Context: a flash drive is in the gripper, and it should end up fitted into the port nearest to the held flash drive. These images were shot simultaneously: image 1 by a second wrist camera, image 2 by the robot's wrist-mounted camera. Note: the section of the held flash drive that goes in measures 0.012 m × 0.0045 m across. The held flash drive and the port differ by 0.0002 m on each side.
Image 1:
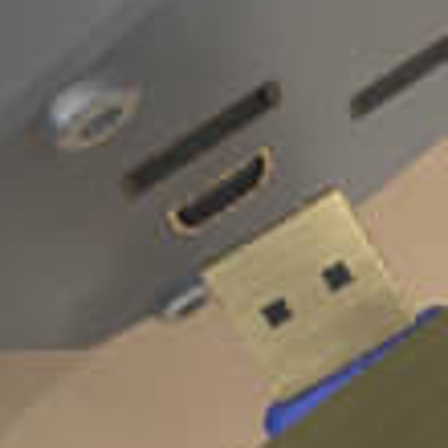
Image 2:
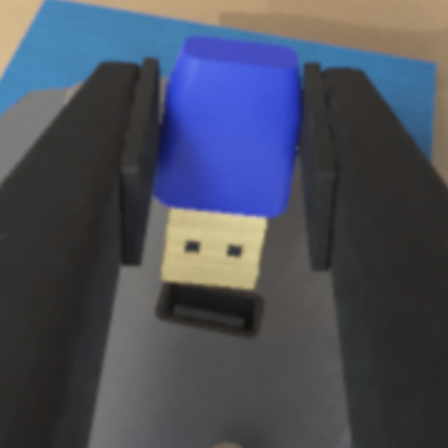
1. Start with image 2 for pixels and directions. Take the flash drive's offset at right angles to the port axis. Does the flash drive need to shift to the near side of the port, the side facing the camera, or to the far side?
far
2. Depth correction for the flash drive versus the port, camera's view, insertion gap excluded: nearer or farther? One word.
farther
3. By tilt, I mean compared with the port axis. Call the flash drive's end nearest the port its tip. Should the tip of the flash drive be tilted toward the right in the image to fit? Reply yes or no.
yes
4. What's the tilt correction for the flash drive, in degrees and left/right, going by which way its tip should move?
4.6° right
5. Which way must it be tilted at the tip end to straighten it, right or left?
right
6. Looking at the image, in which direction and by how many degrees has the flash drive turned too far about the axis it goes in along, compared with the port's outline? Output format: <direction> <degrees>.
counterclockwise 10.5
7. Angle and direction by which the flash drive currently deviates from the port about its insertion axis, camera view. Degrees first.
10.5° counterclockwise
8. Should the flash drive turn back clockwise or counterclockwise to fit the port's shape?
clockwise
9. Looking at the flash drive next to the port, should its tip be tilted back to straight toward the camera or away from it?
Its tip should be tilted back away from the camera.
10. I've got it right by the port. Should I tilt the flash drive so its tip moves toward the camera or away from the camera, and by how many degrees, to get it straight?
Tip away from the camera, 19.3°
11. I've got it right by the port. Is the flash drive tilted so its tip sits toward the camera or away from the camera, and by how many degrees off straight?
Tip toward the camera, 19.3°
